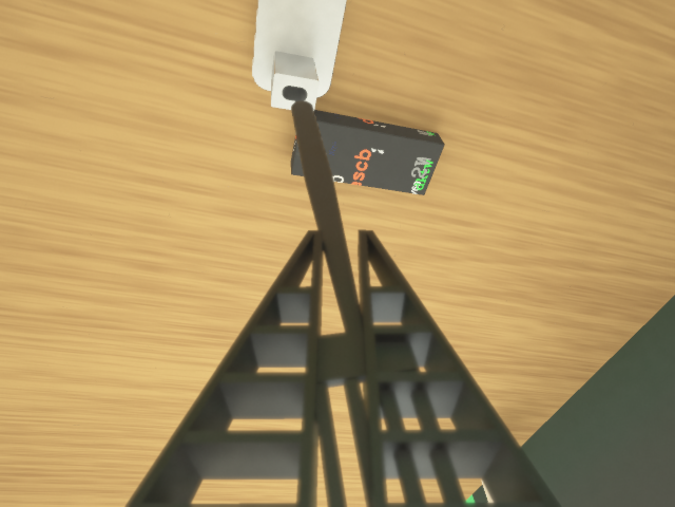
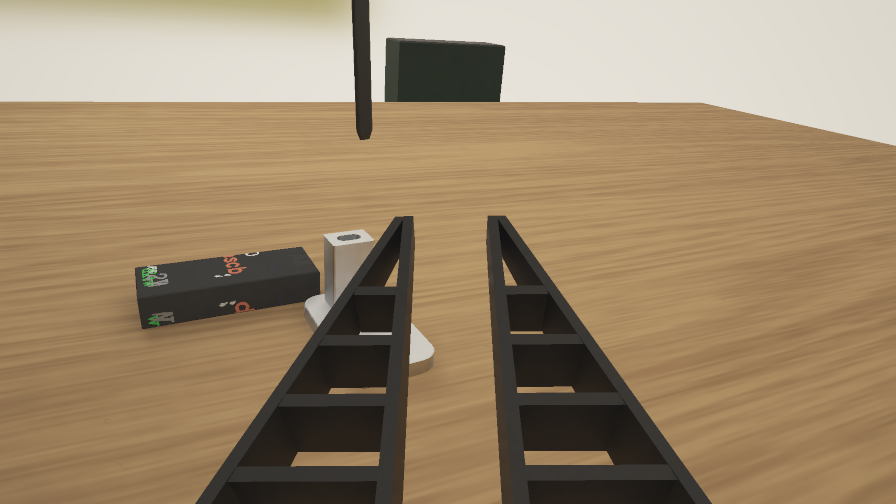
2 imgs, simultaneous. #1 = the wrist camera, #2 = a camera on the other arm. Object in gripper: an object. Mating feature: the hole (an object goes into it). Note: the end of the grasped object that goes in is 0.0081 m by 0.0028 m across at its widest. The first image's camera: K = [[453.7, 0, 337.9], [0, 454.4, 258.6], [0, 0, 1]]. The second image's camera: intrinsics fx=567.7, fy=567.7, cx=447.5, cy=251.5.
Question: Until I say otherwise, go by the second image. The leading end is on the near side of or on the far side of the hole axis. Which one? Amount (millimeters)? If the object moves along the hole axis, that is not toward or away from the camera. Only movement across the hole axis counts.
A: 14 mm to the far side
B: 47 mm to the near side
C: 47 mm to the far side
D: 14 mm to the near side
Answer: D
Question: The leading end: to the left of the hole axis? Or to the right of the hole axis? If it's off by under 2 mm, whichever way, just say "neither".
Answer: right
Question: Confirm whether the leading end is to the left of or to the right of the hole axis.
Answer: right
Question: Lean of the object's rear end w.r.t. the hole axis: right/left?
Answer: left
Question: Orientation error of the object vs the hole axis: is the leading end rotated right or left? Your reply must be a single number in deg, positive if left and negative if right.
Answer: -2
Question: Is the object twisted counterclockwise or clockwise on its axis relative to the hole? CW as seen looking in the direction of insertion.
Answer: counterclockwise
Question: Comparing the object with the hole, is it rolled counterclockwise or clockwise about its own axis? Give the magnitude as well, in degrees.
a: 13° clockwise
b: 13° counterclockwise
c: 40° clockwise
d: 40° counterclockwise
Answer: b
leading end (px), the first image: [300, 103]
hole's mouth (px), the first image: [294, 93]
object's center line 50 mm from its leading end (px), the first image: [315, 166]
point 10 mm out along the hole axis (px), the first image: [295, 101]
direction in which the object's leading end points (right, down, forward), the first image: [-0.15, -0.64, 0.76]
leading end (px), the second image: [364, 139]
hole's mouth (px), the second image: [348, 237]
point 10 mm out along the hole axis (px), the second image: [348, 219]
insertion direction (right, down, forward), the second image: [-0.07, 0.91, 0.40]
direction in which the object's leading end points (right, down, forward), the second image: [-0.03, 0.91, 0.42]
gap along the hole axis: 54 mm
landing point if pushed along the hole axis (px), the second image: [363, 248]
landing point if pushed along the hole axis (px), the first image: [295, 60]
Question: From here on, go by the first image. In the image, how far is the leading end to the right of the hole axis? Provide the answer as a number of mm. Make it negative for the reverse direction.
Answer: 2
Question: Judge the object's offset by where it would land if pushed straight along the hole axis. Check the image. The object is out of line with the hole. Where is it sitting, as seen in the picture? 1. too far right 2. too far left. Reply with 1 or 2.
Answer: 1
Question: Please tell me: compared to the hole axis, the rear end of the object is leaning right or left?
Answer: right
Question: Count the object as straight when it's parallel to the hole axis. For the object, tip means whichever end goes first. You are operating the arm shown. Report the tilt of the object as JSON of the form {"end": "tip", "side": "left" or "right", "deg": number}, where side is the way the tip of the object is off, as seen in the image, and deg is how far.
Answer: {"end": "tip", "side": "left", "deg": 3}
